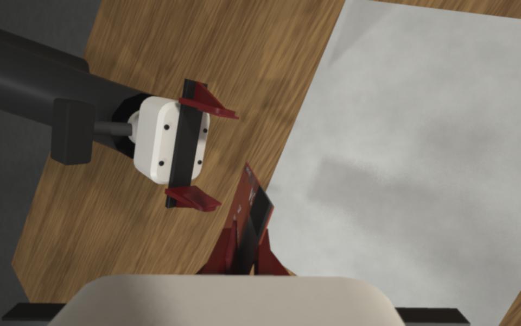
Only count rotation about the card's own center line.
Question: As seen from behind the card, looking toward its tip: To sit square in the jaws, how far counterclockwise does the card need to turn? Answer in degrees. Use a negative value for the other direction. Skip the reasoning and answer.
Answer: +19
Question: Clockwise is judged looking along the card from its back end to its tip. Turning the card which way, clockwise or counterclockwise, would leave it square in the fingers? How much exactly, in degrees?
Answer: Counterclockwise, 19°
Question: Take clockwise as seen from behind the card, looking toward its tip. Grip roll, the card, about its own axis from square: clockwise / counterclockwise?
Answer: Clockwise
